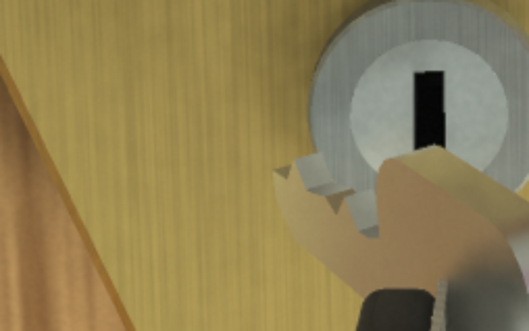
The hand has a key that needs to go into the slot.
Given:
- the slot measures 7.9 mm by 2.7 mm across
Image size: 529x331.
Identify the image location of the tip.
(287, 179)
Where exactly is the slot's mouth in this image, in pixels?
(429, 115)
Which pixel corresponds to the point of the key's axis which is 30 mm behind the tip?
(466, 320)
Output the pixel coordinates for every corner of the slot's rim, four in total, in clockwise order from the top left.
(412, 71), (444, 70), (445, 159), (414, 159)
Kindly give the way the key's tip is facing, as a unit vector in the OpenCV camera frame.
[-0.52, -0.15, 0.84]
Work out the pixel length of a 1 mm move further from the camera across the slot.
11.2
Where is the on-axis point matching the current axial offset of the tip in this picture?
(428, 140)
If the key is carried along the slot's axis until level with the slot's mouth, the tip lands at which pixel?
(294, 152)
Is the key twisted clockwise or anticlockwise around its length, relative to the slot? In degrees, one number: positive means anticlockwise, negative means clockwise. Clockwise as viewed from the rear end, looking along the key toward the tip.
5
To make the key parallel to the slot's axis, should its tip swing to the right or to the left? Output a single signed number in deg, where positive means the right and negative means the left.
29
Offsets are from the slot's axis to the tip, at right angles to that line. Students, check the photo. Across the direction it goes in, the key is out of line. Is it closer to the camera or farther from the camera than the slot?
Farther
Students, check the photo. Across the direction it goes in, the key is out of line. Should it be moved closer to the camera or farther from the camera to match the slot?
Closer
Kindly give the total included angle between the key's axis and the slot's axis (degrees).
29°
